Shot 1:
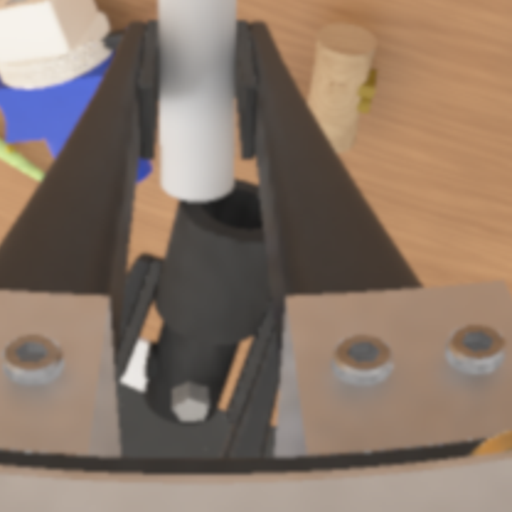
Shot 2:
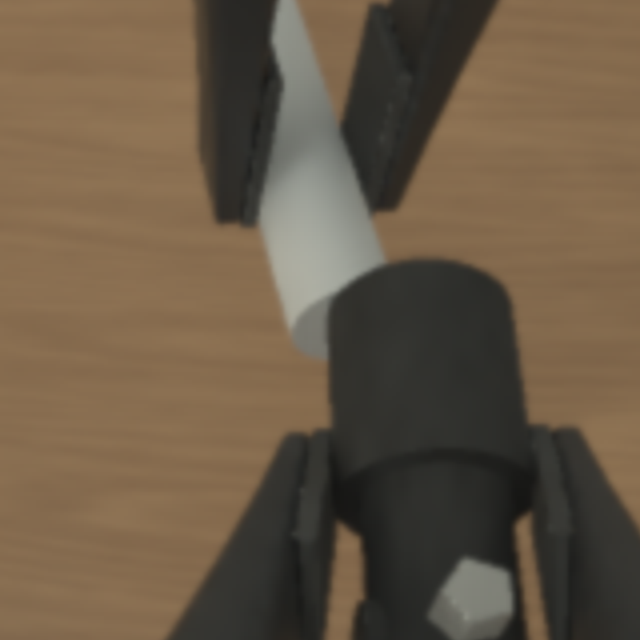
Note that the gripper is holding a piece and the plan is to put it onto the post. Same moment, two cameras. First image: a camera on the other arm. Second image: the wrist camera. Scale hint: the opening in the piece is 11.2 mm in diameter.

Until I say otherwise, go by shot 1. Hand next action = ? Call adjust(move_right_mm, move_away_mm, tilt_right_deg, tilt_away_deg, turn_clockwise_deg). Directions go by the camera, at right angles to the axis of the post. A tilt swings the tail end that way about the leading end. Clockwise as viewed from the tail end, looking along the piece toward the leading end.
adjust(-6.0, 3.4, 12, -2, 0)
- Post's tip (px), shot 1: (197, 182)
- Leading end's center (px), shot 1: (237, 207)
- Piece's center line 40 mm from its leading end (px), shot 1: (183, 390)
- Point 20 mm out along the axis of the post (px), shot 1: (197, 287)
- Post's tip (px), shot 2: (347, 324)
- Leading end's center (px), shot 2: (419, 315)
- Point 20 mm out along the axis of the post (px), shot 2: (403, 499)
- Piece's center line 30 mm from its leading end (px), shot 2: (444, 603)
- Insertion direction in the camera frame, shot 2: [-0.27, -0.65, 0.71]
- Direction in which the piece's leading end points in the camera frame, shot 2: [-0.06, -0.68, 0.73]
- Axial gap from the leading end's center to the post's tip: 2.5 mm
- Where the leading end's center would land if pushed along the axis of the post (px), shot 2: (412, 295)
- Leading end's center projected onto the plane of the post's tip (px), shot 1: (238, 193)
